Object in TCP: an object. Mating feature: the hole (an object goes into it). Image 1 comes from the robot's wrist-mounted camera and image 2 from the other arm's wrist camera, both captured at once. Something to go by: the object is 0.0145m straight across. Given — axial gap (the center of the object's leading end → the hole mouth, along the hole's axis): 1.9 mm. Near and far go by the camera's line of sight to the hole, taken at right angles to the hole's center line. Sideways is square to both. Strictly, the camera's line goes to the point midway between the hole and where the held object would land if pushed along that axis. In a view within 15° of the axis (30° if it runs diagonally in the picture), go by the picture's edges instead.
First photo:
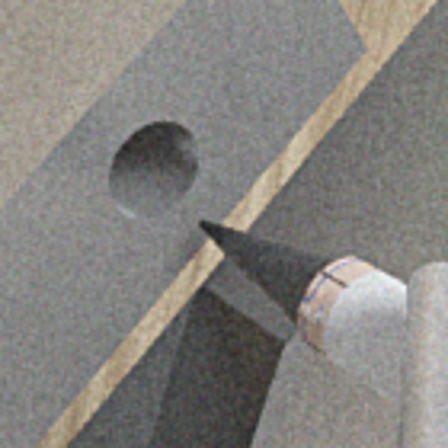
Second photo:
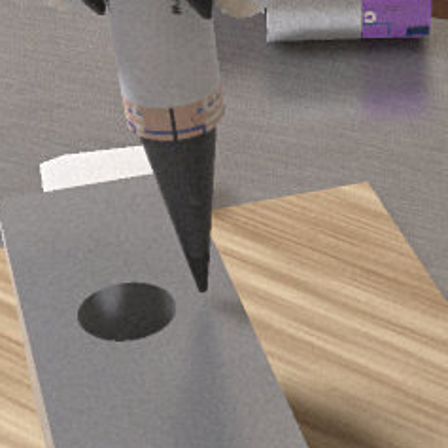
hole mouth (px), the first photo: (155, 170)
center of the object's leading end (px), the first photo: (201, 223)
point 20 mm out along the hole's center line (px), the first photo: (240, 225)
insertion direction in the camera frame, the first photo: [-0.74, -0.46, 0.50]
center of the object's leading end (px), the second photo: (203, 290)
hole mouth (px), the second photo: (127, 310)
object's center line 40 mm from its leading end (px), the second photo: (168, 65)
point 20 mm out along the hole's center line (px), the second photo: (113, 206)
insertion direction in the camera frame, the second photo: [-0.02, 0.80, 0.61]
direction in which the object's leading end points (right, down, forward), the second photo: [0.04, 0.80, 0.60]
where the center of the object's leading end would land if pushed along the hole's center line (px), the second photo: (203, 299)
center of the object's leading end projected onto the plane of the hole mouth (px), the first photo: (194, 218)

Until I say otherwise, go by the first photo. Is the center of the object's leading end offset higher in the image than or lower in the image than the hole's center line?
lower

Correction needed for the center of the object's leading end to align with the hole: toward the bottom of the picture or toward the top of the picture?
up

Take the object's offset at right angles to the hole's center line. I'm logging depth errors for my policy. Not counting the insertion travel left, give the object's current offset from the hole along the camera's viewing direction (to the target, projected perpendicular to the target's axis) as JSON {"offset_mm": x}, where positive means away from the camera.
{"offset_mm": 12.1}

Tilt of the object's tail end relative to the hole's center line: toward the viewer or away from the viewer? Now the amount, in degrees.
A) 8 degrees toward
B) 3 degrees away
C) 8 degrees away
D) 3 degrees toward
D
